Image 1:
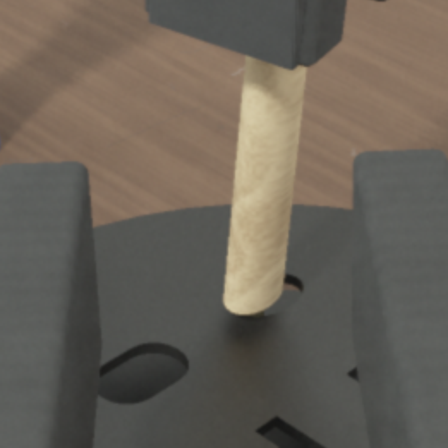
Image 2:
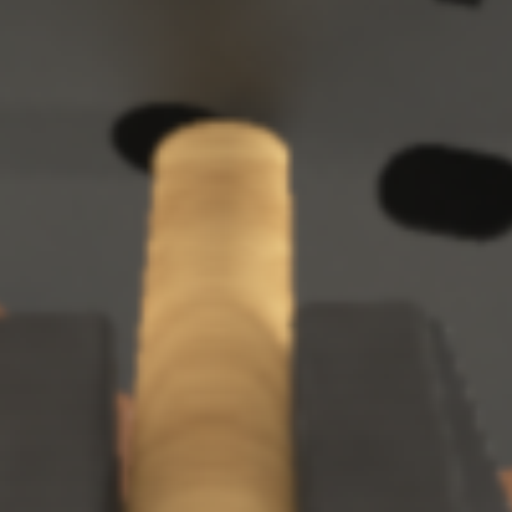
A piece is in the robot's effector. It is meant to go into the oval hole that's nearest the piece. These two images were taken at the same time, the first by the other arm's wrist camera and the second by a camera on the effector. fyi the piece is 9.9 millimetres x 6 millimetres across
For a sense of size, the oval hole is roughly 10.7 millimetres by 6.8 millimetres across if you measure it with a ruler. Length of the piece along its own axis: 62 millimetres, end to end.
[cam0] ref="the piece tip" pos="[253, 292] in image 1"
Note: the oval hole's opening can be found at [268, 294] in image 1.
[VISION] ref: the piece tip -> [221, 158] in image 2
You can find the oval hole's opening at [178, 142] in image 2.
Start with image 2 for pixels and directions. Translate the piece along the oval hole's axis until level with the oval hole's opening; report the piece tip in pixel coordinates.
[221, 146]
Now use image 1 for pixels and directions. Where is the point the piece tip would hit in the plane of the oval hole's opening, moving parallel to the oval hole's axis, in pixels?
[252, 306]
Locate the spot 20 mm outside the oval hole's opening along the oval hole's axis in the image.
[278, 154]
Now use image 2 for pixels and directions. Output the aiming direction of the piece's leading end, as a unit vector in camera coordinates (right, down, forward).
[0.04, -0.45, 0.89]
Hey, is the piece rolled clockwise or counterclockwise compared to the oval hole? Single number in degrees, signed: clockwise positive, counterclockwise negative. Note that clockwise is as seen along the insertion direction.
-14
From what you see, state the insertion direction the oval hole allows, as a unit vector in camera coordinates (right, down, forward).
[0.01, -0.46, 0.89]
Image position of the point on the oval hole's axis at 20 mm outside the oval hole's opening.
[178, 274]
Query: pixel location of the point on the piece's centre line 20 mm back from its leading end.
[217, 290]
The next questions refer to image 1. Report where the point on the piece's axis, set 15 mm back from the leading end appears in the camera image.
[264, 185]
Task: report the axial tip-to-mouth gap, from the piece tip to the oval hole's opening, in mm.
2
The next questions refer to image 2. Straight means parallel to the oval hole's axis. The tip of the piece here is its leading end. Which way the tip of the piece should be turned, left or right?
It should be turned to the left.
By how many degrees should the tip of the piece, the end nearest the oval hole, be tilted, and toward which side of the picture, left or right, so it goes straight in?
2° to the left
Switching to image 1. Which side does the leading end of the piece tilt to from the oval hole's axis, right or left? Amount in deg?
1° left
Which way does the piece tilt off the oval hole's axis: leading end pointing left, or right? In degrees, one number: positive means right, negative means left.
-1
